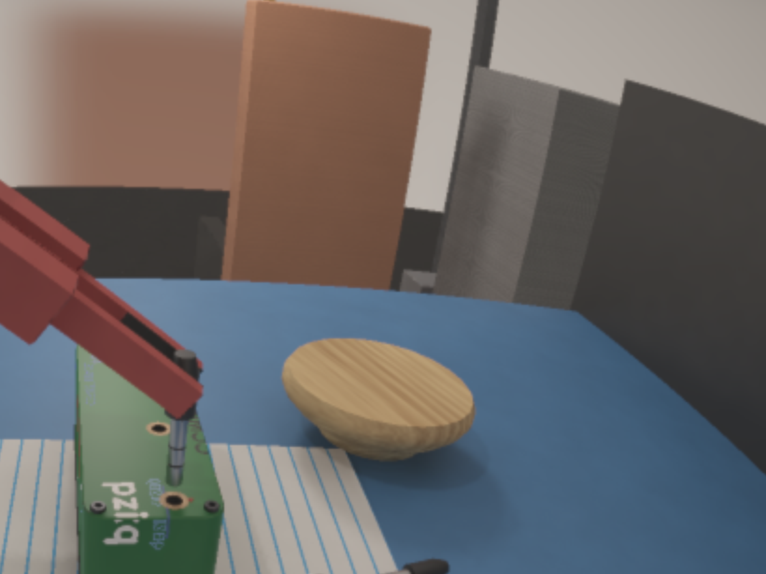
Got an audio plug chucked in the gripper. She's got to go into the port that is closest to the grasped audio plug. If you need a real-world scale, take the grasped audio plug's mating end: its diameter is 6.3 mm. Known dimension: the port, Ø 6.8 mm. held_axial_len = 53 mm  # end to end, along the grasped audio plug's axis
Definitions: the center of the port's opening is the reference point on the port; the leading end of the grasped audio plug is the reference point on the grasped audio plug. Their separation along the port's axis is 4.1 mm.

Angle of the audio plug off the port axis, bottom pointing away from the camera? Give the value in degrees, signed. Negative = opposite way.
0
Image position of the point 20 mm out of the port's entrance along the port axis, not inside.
(178, 454)
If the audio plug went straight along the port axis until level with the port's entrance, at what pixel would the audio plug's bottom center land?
(172, 492)
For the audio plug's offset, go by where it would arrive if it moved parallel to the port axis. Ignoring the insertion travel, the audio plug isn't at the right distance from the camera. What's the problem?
It's too far from the camera.
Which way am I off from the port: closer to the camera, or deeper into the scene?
Deeper into the scene.
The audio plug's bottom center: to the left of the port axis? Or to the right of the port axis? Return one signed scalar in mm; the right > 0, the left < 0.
-1
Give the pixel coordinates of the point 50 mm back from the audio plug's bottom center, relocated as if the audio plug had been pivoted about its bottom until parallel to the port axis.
(184, 361)
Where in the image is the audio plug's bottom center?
(173, 483)
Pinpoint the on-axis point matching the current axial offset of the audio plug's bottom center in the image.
(175, 491)
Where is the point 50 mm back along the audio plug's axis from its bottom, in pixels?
(184, 361)
